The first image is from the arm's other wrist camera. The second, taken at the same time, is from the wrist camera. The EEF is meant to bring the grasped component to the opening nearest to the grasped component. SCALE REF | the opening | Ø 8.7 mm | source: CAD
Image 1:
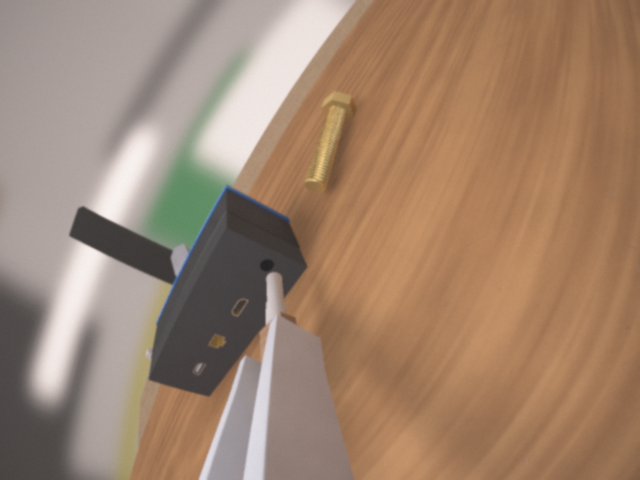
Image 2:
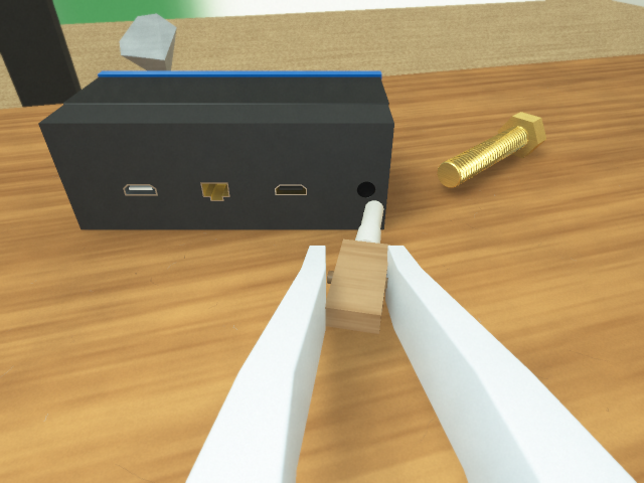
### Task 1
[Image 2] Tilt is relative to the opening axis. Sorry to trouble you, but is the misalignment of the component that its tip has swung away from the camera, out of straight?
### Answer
Yes
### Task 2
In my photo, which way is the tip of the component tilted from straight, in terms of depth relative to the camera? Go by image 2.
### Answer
Away from the camera
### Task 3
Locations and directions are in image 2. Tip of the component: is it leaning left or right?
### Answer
Right.
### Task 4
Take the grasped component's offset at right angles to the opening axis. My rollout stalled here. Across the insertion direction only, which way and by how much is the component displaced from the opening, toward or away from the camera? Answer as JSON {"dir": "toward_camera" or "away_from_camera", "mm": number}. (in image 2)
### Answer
{"dir": "away_from_camera", "mm": 1.1}
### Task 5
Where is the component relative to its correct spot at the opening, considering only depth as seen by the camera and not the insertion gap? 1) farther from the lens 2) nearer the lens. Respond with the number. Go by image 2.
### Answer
1
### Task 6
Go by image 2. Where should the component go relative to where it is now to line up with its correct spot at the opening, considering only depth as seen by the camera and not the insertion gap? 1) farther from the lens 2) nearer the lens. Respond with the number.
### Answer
2
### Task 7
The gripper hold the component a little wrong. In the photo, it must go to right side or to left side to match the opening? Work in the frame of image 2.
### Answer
Left side
